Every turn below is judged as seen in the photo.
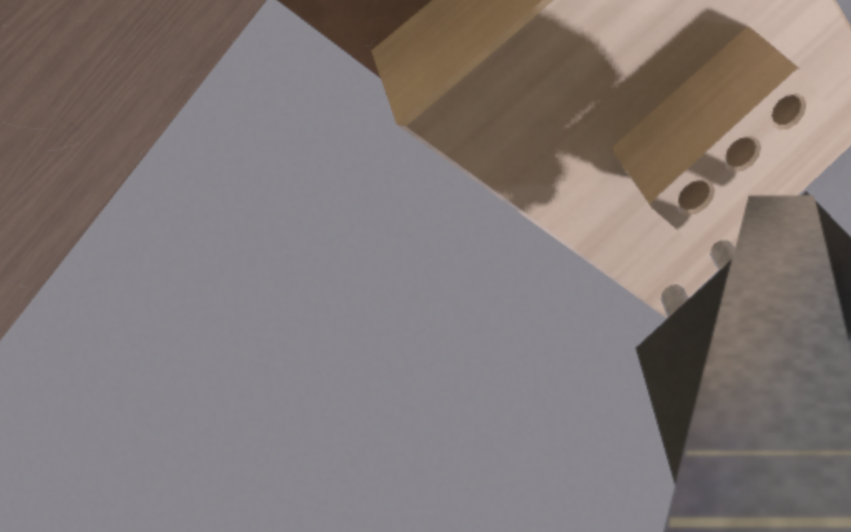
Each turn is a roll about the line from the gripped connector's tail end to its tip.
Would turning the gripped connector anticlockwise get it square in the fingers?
No
